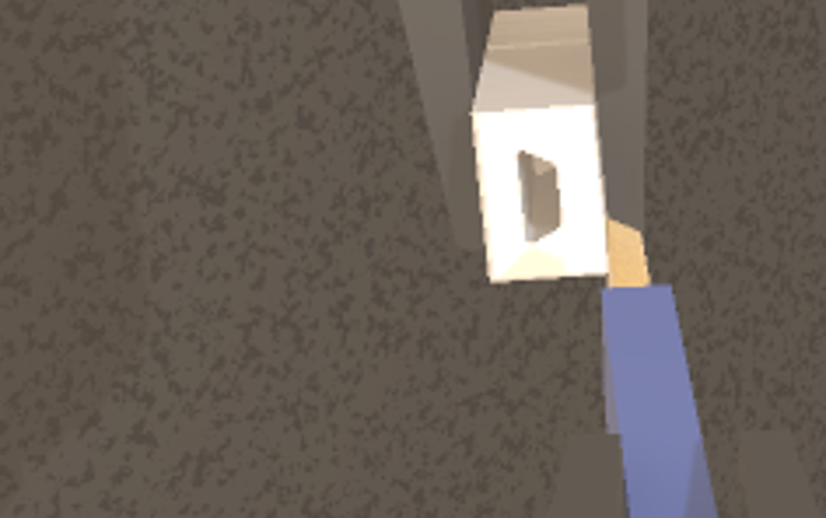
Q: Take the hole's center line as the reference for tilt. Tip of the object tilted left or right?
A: Left

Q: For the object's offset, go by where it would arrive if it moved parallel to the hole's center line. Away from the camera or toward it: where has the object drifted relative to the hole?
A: Away from it

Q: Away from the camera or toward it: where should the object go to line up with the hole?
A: Toward it

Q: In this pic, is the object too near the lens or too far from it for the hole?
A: Too far

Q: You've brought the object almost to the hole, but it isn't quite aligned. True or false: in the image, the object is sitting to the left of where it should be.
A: False
